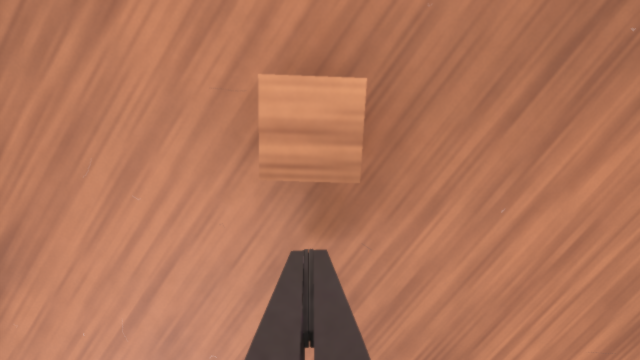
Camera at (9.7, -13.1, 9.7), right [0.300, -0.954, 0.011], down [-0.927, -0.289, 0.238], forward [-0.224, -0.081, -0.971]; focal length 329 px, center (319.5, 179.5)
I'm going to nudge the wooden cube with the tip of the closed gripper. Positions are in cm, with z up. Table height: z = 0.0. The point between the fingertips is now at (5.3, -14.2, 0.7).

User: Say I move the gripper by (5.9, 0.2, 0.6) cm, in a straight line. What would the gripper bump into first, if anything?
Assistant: The wooden cube

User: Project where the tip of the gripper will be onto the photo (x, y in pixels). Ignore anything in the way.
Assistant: (374, 50)

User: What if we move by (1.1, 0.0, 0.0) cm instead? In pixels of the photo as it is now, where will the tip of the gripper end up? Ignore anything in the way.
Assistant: (321, 225)

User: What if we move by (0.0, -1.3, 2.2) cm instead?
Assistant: (358, 313)

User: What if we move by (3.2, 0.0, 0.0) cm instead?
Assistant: (343, 155)
